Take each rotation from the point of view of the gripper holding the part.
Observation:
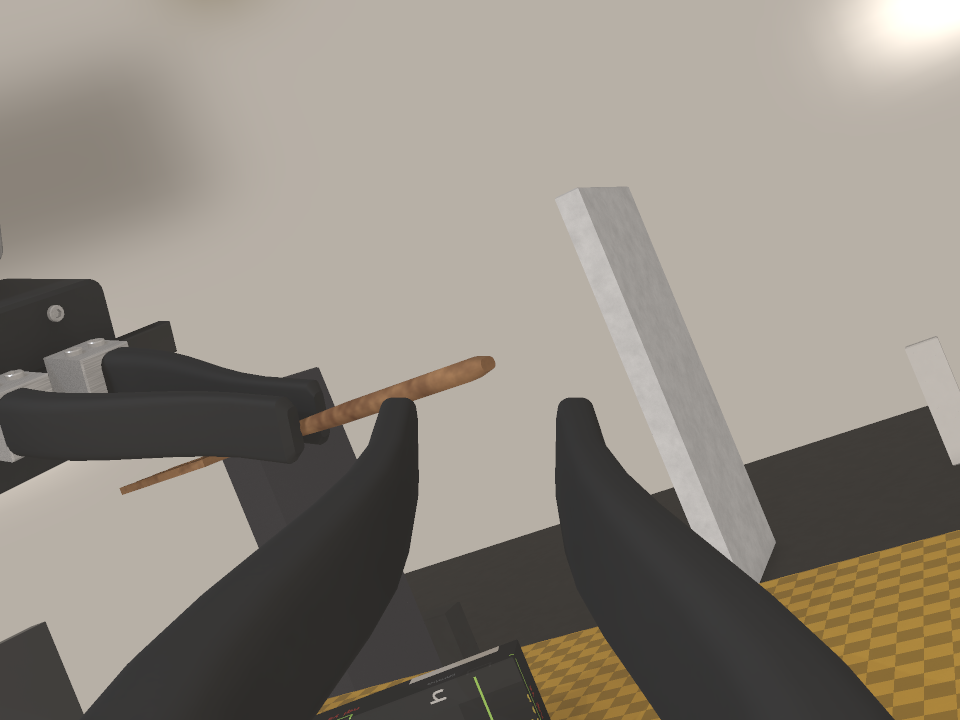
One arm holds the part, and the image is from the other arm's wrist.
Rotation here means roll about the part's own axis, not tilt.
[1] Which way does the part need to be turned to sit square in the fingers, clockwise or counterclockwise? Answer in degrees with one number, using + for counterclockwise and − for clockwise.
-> -7
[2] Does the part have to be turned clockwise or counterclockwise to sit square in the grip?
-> Clockwise
